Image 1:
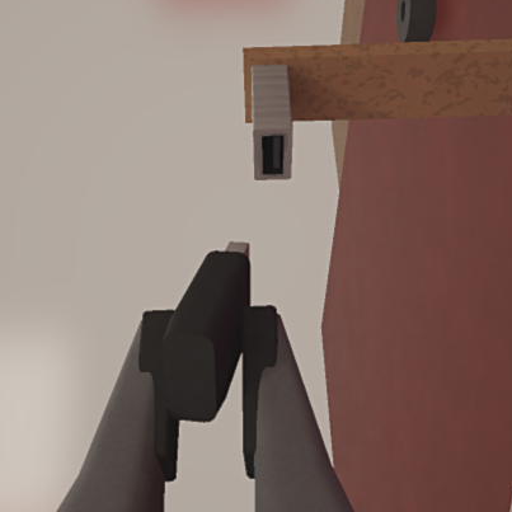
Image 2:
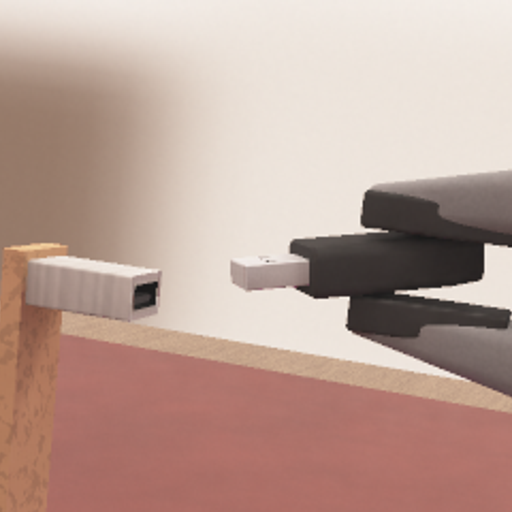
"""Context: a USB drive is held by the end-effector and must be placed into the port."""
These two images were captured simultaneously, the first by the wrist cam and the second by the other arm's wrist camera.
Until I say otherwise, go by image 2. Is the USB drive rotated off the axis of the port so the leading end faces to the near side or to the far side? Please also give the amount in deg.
29° to the near side
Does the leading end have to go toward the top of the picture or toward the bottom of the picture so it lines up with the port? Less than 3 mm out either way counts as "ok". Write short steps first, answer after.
Leading end at (237, 274), port at (145, 295)
Gap along the axis ≈ 21.7 mm
Pushed straight in, it lands at (125, 257)
Its miss has a component of 34.4 px toward the top of the picture
Scale that way ≈ 5.34 px/mm
Offset = 34.4 / 5.34 = 6.4 mm
Final answer: down
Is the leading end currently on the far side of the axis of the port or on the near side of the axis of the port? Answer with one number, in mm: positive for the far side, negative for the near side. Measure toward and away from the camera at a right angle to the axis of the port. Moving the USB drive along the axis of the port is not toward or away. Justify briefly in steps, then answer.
Image 2: leading end at (237, 274), port at (145, 295)
Image 1: leading end at (239, 266), port at (272, 155)
Let g be the gap along the axis, d the offset away from image 2's camera, and s the offset downward in image 2
s ≈ -6.4 mm
In image 2 it looks 15.8 mm out along the axis: 0.94 g + 0.35 d = 15.8
In image 1 it looks 23.8 mm out along the axis: 0.71 g - 0.69 d + 0.12 s = 23.8
Solving: g = 21.7 mm, d = -13.2 mm
Final answer: -13.2
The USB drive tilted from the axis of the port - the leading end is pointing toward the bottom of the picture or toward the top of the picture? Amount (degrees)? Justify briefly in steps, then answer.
Leading end at (237, 274)
30 mm back along its center line: (396, 260)
If it were straight, that would be at (400, 299)
The difference has a component of 40.2 px toward the top of the picture
At about 5.68 px/mm, that's 40.2 / 5.68 = 7.1 mm
Its rear end leans asin(7.1 / 30) = 14° that way, so its leading end points toward the bottom of the picture
Final answer: 14° down
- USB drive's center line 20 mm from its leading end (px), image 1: (220, 309)
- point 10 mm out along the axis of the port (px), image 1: (274, 188)
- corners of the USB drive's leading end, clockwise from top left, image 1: (229, 240), (249, 242), (250, 291), (230, 290)
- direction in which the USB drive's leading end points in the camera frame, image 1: [0.18, -0.39, 0.90]
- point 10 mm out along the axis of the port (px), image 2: (193, 303)
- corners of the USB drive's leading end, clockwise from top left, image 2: (229, 258), (244, 265), (245, 291), (231, 283)
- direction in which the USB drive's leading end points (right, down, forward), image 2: [-0.98, 0.12, -0.18]
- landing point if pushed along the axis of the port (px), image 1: (239, 192)
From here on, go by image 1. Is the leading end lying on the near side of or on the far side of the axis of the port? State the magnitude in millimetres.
12.2 mm to the far side
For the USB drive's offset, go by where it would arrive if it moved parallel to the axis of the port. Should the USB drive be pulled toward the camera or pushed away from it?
pulled
